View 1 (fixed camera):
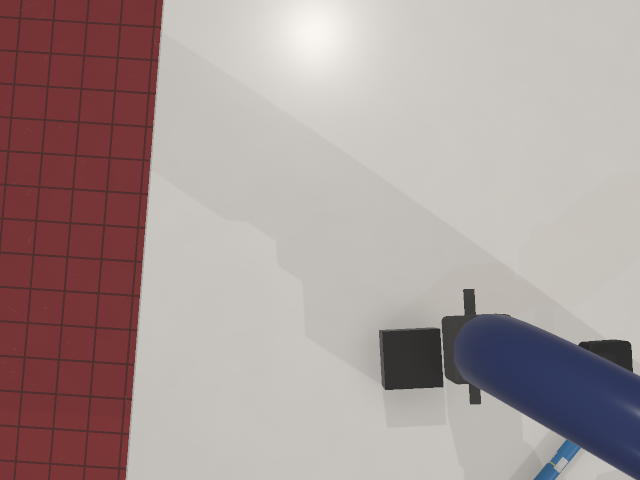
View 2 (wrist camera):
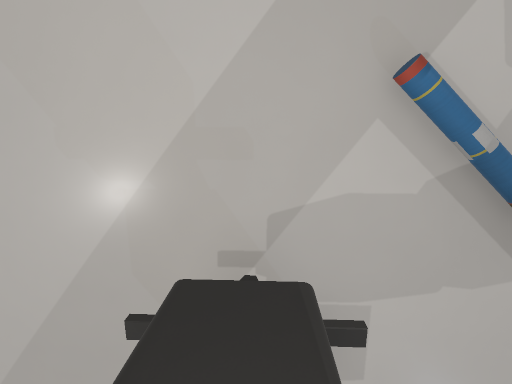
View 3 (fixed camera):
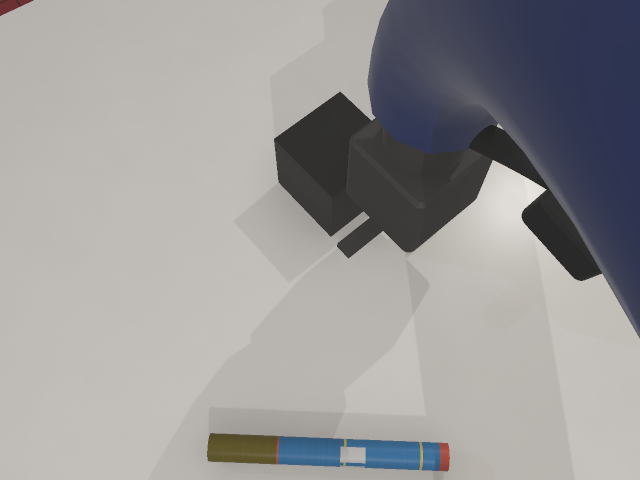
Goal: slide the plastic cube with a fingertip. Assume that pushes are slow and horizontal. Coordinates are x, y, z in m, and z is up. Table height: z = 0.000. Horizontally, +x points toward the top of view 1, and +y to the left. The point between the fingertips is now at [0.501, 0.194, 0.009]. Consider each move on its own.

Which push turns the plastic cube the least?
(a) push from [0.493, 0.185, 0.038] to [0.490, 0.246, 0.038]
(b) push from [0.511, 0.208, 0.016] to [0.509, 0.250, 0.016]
(a)
